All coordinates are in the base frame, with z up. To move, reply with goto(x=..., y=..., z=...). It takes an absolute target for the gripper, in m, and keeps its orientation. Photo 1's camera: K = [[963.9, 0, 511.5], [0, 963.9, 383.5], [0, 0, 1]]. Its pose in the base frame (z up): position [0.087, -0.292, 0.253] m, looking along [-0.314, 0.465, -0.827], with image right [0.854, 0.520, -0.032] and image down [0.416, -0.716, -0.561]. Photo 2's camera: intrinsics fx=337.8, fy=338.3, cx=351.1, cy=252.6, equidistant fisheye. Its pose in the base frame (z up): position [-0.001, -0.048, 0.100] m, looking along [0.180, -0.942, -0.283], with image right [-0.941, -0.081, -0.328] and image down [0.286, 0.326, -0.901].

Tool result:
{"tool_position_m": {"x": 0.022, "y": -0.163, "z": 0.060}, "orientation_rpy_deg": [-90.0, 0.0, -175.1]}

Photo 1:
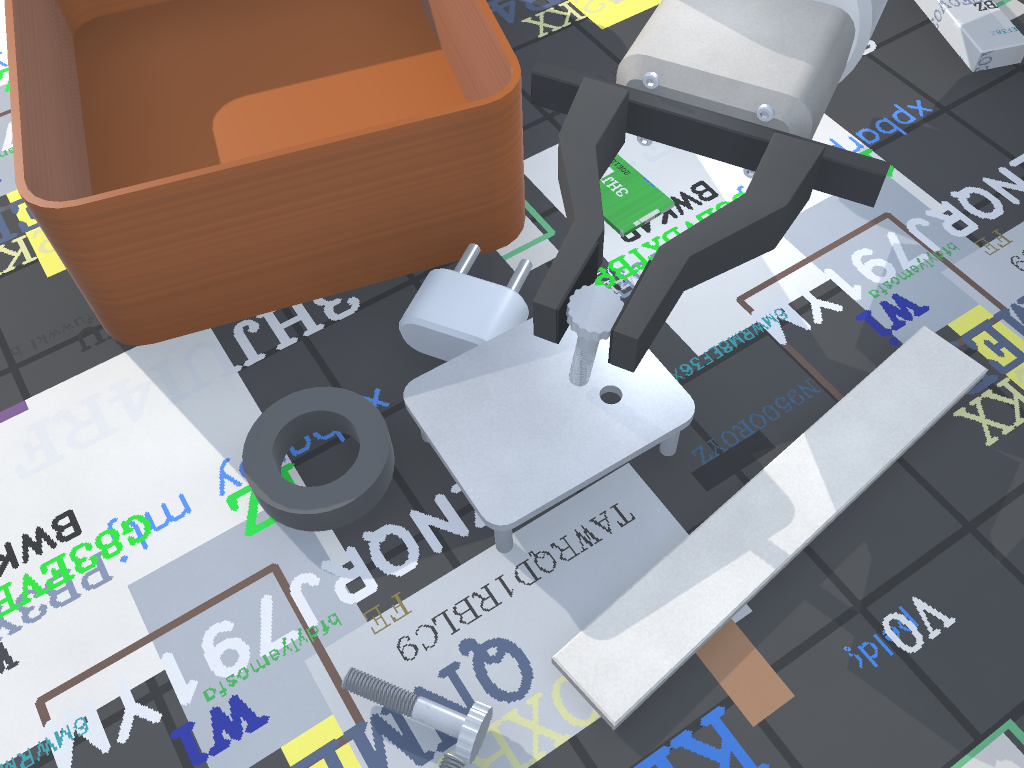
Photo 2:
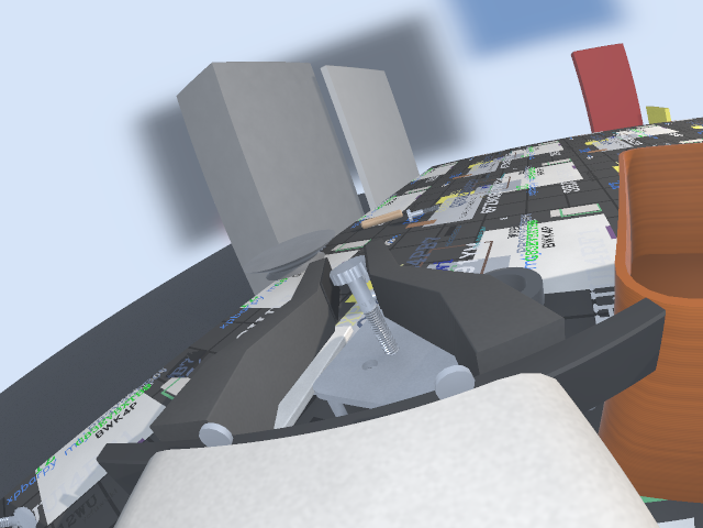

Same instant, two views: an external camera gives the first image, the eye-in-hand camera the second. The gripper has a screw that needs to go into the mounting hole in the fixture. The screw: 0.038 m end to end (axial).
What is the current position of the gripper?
{"x": 0.022, "y": -0.163, "z": 0.060}
